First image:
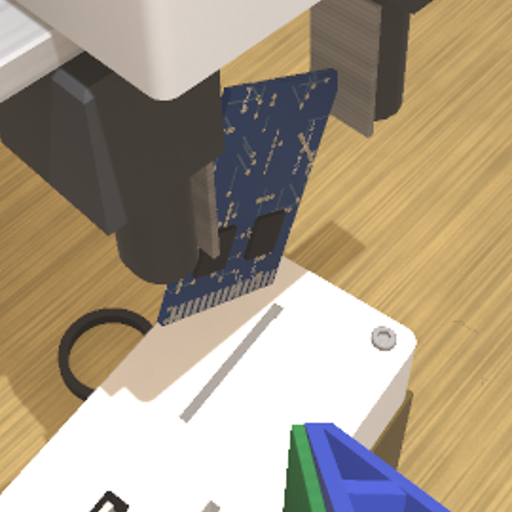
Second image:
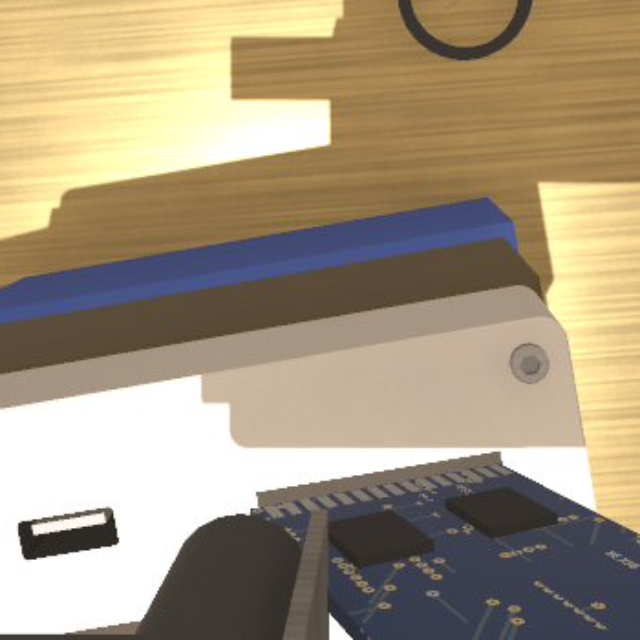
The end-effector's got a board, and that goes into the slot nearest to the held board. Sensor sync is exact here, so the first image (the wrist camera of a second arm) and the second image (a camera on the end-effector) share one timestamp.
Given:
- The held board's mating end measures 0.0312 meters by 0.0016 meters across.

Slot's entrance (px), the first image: (233, 360)
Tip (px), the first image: (217, 302)
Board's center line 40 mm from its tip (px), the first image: (275, 116)
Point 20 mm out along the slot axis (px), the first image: (233, 301)
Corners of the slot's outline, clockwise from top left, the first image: (274, 302), (284, 308), (188, 424), (178, 417)
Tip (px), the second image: (382, 491)
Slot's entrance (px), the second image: (379, 480)
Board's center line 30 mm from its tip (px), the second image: (537, 601)
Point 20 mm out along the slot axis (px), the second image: (377, 556)
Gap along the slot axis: 14 mm
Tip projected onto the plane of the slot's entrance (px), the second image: (382, 444)
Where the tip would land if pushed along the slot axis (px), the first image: (218, 343)
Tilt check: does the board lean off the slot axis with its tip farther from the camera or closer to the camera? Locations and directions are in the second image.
Farther
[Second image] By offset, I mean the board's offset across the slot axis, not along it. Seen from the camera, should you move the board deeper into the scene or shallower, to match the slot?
Deeper
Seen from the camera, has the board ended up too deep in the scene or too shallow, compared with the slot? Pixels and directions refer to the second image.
Too shallow
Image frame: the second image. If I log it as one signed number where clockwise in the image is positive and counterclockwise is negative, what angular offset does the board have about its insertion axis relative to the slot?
10°
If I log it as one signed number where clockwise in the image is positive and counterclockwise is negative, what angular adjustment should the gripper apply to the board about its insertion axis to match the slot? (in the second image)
-10°
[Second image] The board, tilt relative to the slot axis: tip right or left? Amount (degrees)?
Left, 26°
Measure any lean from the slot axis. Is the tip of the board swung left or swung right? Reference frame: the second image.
It's swung left.
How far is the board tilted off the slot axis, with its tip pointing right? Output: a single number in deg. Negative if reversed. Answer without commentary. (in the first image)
-16
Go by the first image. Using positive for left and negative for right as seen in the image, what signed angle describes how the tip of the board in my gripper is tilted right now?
16°
